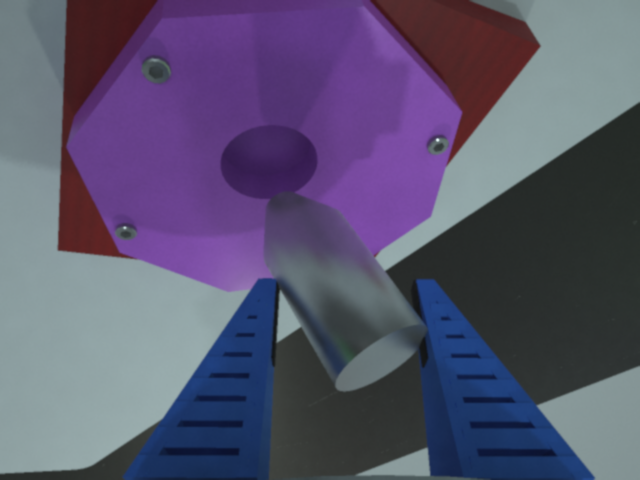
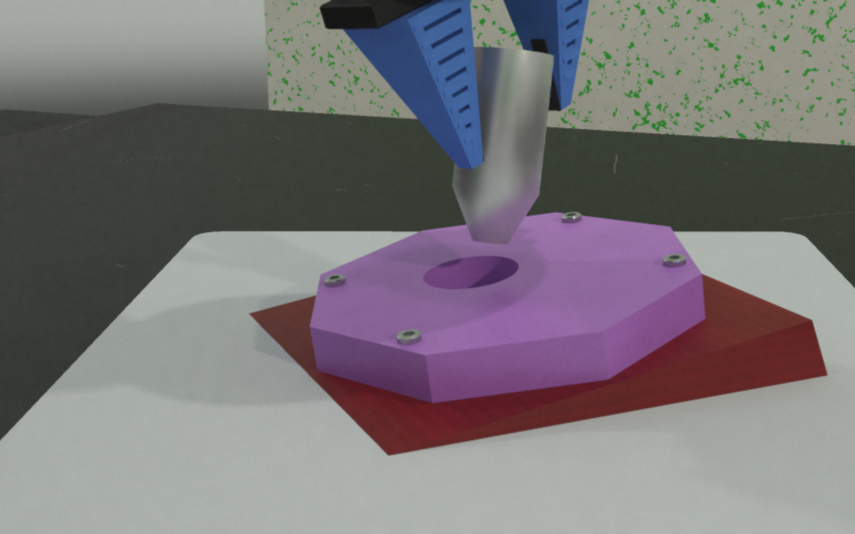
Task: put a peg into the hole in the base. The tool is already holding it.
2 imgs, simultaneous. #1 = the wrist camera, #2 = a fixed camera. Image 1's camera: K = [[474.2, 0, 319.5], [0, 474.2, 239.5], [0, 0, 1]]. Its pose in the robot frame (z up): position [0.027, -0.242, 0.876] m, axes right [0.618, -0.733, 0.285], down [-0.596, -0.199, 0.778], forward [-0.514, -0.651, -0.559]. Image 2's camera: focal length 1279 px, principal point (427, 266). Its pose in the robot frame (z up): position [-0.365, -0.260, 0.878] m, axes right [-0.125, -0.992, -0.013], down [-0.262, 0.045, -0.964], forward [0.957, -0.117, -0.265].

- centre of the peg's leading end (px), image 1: (281, 204)
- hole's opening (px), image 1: (269, 165)
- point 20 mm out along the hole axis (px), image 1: (277, 219)
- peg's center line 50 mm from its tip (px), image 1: (382, 358)
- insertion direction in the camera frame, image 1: [-0.16, -0.77, 0.62]
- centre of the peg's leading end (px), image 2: (490, 242)
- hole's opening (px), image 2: (470, 271)
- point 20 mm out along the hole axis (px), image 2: (461, 201)
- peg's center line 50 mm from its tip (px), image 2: (509, 53)
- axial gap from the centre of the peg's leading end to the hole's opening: 8.8 mm
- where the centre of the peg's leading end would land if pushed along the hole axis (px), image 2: (494, 272)
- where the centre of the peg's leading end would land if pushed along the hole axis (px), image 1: (278, 182)

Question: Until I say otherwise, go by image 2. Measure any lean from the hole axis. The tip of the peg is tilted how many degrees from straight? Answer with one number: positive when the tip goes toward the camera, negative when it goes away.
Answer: +13.3°

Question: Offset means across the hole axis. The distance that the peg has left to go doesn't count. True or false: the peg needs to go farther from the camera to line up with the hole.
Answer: True

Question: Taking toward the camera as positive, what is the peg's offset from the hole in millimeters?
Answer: 3.4 mm

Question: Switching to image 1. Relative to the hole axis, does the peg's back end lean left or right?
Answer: right

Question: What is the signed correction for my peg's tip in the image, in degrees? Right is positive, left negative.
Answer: 18.8°

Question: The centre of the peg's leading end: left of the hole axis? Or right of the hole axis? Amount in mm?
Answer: right, 1.5 mm
